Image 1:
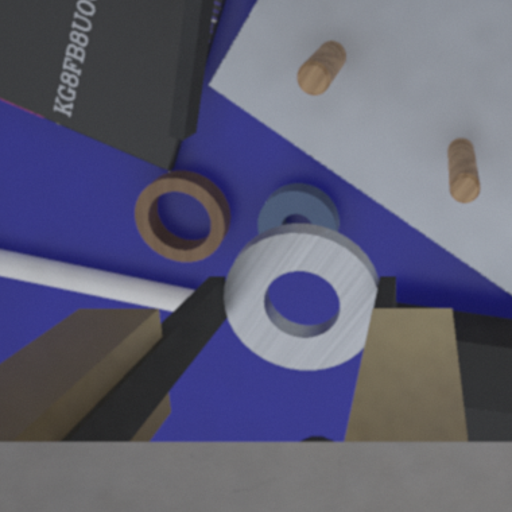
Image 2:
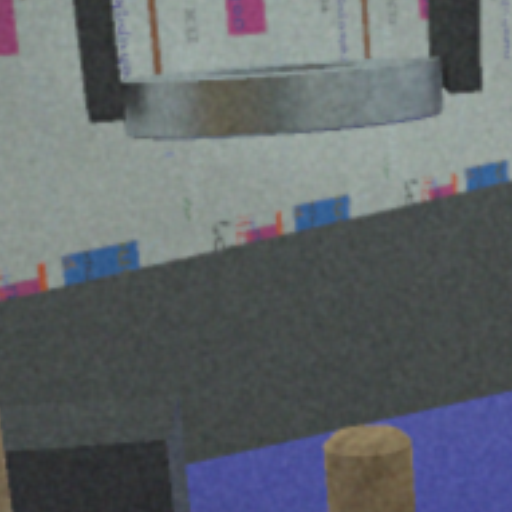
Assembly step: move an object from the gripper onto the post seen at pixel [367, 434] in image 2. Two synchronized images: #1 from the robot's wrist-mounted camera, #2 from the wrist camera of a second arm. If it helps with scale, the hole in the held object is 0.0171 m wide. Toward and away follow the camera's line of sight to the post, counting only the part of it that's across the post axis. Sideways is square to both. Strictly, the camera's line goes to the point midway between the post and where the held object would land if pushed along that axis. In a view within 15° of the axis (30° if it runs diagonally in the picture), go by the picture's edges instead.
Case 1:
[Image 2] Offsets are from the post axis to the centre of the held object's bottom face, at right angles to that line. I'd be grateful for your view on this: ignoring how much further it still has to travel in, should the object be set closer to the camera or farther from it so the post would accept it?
closer
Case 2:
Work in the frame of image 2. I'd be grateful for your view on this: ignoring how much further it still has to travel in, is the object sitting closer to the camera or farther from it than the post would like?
farther
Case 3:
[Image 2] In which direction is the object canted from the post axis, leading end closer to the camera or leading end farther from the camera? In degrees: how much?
Closer, 1 deg
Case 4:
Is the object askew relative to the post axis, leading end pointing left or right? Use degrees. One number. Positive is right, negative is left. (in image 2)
1
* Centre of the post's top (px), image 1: [313, 79]
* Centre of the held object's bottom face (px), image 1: [305, 293]
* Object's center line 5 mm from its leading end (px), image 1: [302, 303]
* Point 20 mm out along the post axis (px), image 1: [298, 96]
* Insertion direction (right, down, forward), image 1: [0.02, -0.47, 0.88]
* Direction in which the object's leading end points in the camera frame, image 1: [0.00, -0.48, 0.88]
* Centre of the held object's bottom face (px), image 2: [286, 122]
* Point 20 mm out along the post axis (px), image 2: [352, 209]
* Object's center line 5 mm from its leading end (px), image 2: [281, 76]
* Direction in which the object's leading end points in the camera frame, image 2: [0.06, 0.96, 0.26]
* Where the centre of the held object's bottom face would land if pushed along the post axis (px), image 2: [302, 334]
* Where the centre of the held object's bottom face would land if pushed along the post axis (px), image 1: [320, 252]
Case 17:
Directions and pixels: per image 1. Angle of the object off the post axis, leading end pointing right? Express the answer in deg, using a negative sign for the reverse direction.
-1
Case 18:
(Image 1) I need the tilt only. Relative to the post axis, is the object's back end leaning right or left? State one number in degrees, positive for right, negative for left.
1
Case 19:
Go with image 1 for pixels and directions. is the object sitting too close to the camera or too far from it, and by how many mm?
too far from the camera, 39 mm
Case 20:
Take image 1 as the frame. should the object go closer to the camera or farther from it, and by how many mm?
closer to the camera, 39 mm
